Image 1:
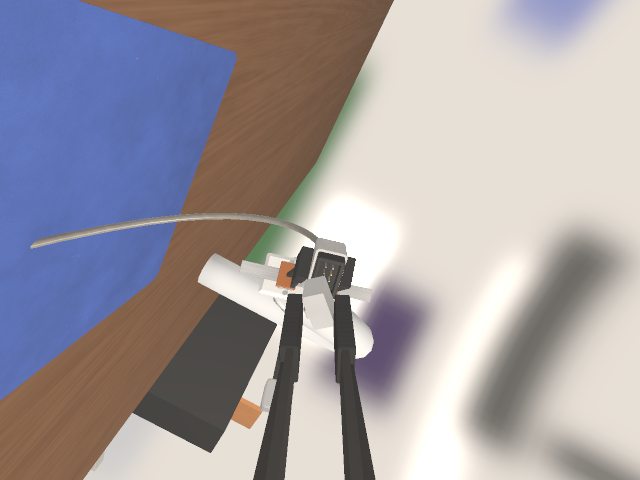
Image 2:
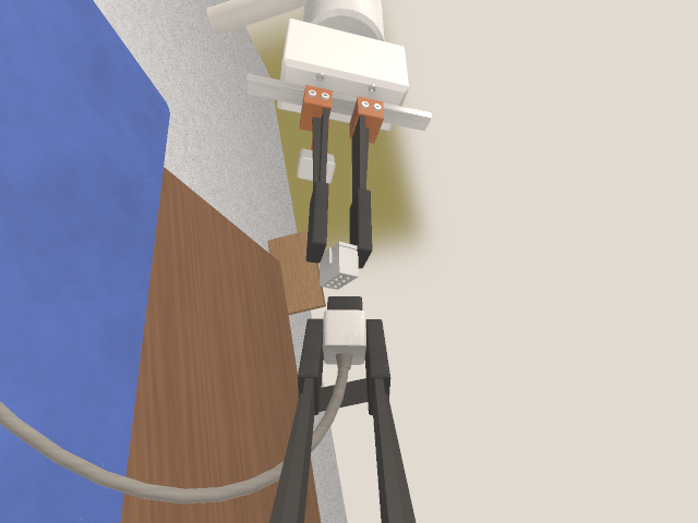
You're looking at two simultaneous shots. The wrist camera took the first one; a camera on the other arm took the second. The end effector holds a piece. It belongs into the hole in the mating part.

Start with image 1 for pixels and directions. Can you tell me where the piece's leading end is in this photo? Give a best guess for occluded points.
(320, 292)

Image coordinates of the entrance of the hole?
(326, 278)

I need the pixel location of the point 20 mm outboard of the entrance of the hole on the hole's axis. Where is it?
(327, 298)

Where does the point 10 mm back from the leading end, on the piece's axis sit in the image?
(319, 304)

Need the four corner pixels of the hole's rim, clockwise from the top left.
(321, 260), (341, 265), (331, 296), (312, 291)

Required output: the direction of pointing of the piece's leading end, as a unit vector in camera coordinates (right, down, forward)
[0.07, -0.48, 0.87]

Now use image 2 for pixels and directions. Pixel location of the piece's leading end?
(338, 281)

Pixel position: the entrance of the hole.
(344, 307)

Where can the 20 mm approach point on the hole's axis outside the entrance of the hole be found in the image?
(345, 271)

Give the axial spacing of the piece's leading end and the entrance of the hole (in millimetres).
13.2 mm

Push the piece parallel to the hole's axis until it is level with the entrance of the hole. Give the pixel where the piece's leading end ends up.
(338, 306)

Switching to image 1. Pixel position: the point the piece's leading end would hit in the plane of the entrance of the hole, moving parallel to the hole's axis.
(320, 279)

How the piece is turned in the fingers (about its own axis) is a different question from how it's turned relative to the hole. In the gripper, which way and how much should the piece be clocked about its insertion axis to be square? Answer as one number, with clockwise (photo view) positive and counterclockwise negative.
18.4°

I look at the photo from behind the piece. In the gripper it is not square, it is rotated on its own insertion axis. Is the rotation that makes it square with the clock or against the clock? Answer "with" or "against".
with

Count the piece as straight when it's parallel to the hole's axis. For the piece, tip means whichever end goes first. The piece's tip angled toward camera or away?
toward

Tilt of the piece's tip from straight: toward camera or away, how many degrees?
Toward, 5.4°

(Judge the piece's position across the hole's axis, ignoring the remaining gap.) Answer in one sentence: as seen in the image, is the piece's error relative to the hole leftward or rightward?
Its error is leftward.

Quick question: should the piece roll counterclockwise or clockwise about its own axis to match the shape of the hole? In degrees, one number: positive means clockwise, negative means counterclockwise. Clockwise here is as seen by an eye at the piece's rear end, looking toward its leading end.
31.3

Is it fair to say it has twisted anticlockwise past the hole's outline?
Yes

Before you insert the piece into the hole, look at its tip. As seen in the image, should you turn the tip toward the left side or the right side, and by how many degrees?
The left side, 3.3 degrees

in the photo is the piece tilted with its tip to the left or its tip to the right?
right

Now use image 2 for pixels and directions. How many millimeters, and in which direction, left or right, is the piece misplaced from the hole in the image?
3.2 mm, left

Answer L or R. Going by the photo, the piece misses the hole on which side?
L
